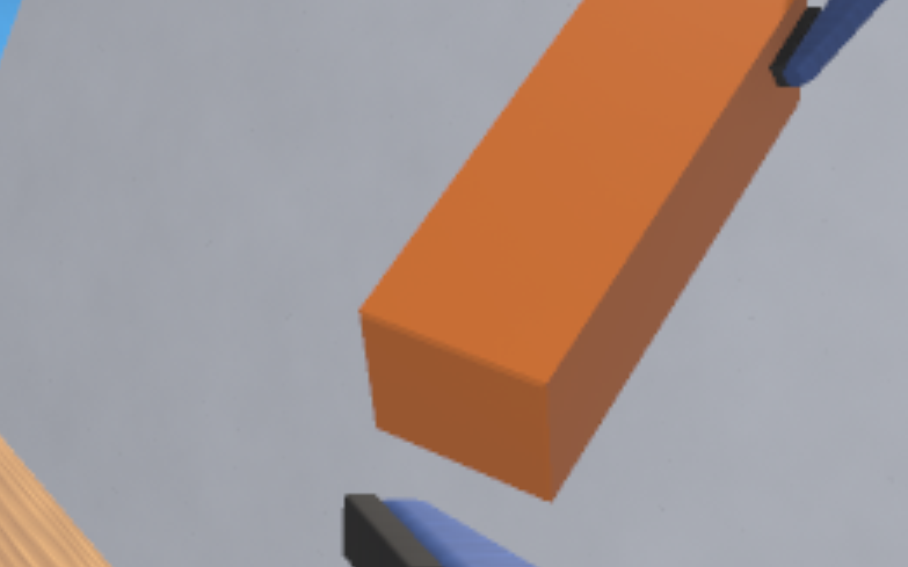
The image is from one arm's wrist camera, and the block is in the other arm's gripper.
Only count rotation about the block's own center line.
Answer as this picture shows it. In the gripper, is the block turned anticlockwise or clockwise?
Clockwise
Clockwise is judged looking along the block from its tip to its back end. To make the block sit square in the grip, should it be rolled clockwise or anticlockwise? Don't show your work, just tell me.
Anticlockwise
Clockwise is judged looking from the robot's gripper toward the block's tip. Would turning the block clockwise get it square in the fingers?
Yes
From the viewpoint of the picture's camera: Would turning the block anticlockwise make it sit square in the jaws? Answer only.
Yes
